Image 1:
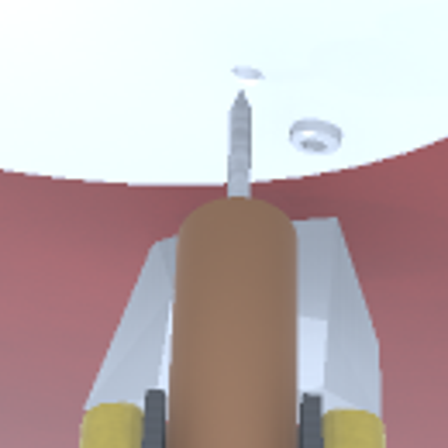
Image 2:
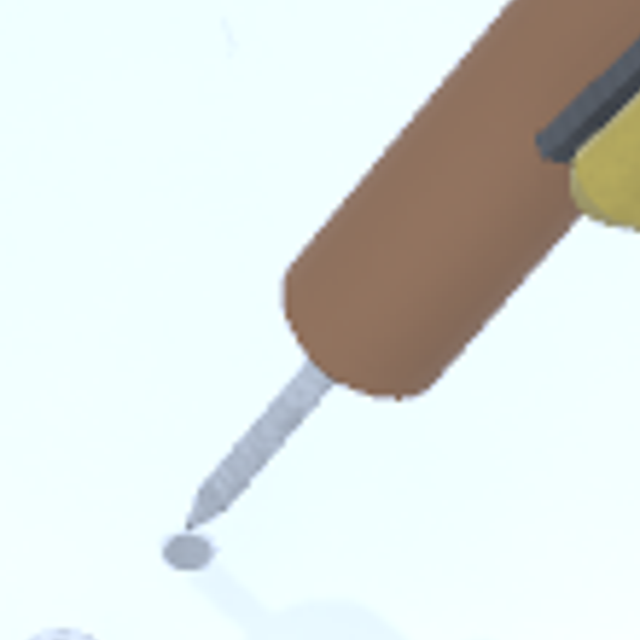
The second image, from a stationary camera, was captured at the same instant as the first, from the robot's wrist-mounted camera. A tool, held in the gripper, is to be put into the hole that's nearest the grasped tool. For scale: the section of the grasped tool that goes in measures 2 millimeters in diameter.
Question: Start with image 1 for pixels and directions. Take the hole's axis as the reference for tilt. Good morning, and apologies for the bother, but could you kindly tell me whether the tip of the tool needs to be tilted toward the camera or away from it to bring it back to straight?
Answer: Toward
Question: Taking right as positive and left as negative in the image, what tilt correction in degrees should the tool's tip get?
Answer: 6°
